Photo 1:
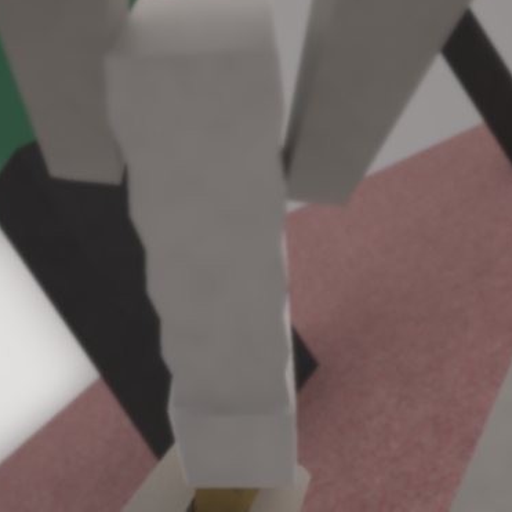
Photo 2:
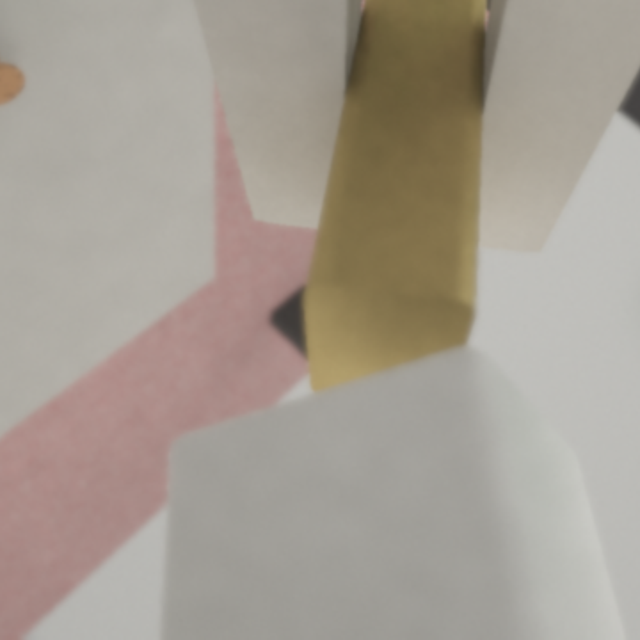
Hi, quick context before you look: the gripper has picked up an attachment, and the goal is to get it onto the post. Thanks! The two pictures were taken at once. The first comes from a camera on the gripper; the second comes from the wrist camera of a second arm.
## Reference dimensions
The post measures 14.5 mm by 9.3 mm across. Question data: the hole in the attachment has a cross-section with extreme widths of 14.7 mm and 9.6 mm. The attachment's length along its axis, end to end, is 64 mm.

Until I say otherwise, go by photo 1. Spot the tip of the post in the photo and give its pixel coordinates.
[245, 443]

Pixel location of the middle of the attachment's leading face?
[241, 419]

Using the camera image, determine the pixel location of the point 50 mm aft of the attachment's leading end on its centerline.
[211, 145]

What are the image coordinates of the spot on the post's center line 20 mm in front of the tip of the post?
[263, 380]

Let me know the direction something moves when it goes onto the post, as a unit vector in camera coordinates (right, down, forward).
[-0.11, 0.74, 0.66]

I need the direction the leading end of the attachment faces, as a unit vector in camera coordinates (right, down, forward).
[0.07, 0.82, 0.57]

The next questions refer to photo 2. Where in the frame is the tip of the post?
[384, 354]

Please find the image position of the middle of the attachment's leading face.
[404, 447]

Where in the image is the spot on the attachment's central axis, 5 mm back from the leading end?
[416, 542]

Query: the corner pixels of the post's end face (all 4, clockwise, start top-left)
[302, 282], [480, 301], [447, 409], [310, 396]

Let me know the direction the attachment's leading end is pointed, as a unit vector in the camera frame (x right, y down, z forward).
[-0.16, -0.80, 0.57]

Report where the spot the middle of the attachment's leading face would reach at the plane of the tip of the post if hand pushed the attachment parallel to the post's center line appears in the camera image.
[412, 362]

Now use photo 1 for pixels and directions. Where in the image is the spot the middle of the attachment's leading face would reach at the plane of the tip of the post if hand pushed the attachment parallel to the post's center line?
[237, 434]

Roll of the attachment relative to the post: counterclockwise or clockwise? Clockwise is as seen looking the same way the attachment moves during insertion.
Counterclockwise

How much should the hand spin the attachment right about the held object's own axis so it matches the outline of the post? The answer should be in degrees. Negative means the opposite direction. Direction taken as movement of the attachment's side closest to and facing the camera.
-28

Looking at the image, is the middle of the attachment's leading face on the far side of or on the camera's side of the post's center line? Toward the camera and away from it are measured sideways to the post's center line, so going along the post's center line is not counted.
Far side

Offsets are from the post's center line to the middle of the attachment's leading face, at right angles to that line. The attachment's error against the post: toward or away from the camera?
Away

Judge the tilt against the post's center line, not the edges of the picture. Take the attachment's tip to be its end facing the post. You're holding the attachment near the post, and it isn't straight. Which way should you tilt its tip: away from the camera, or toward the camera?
away

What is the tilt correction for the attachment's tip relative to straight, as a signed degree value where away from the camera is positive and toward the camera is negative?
+4°

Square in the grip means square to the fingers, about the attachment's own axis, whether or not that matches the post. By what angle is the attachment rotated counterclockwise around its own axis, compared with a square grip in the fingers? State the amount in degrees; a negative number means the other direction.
-1

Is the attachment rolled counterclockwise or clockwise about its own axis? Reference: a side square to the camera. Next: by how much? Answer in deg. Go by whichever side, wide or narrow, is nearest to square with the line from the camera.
Clockwise, 7°

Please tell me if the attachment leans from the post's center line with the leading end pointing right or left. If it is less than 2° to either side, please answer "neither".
Right

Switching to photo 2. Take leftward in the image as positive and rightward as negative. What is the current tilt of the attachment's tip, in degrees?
13°

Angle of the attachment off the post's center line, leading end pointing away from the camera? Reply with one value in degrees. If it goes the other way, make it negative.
-1
